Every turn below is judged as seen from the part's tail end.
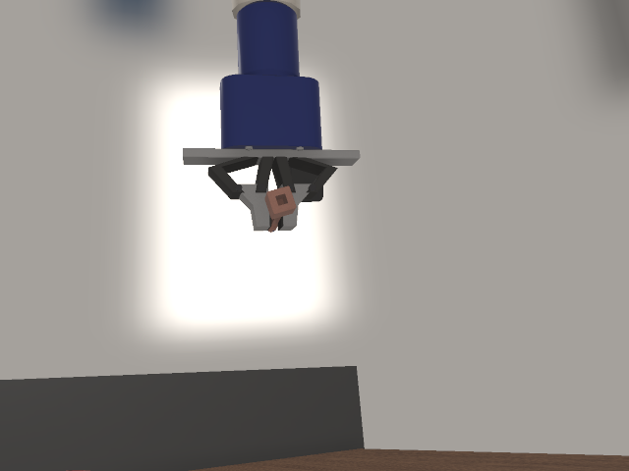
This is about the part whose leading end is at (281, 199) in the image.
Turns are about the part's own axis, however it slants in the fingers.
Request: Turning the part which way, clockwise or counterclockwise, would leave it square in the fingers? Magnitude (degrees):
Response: Counterclockwise, 16°
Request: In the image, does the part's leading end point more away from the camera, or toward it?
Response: Toward
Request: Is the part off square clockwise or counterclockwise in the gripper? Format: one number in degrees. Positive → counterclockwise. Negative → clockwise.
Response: -16
